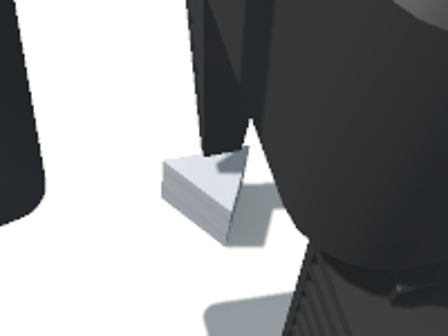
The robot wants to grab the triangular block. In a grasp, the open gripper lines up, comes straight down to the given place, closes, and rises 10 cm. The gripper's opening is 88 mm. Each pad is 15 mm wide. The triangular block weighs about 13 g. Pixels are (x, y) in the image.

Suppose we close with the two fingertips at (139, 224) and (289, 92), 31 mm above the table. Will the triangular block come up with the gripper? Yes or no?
No
